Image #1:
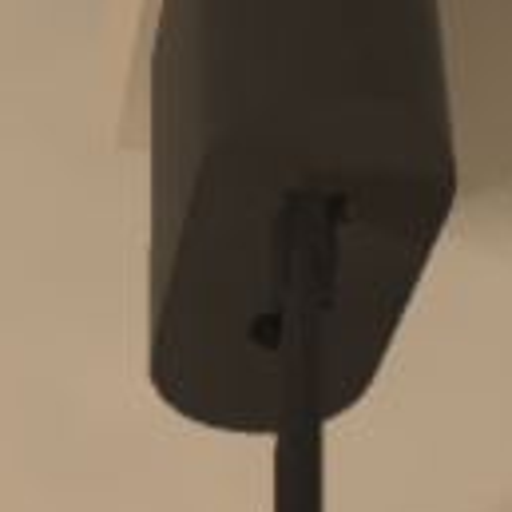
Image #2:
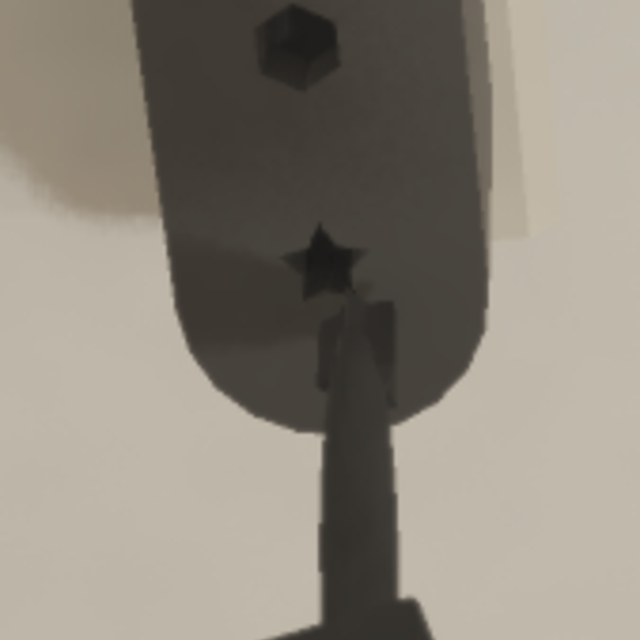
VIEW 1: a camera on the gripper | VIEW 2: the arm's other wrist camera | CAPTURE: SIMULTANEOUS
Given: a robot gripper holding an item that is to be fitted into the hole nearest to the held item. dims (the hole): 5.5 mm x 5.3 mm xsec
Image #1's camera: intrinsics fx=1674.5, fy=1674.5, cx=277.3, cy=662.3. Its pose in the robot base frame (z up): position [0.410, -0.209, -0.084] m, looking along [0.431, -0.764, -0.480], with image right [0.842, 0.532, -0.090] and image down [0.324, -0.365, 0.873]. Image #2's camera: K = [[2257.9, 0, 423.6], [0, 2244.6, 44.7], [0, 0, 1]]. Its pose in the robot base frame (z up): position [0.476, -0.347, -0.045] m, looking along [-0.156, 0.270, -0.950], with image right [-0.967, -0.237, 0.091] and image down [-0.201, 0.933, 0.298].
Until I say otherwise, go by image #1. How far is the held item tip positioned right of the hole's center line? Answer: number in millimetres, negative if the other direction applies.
-1.3
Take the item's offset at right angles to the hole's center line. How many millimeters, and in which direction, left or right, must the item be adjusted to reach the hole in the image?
1.3 mm, right
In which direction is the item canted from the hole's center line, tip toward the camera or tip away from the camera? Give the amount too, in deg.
1° away
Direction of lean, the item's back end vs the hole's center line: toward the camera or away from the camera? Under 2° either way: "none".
none
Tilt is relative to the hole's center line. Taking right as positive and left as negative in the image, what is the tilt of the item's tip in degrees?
3°
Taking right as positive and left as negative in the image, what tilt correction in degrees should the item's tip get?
-3°
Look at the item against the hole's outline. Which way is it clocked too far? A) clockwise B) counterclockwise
B
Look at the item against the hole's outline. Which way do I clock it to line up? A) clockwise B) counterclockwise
A
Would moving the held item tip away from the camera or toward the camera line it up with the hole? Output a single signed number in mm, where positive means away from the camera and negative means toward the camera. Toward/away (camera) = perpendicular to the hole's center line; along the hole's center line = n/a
3.3
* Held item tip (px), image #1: [304, 208]
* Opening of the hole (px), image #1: [322, 212]
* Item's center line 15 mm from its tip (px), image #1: [301, 367]
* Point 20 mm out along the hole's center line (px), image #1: [334, 424]
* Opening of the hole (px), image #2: [324, 267]
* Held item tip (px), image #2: [361, 321]
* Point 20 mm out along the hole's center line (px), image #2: [295, 413]
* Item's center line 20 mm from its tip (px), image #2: [360, 479]
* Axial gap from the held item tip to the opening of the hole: 2.5 mm
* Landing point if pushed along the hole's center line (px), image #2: [363, 305]
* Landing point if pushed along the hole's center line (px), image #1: [302, 182]
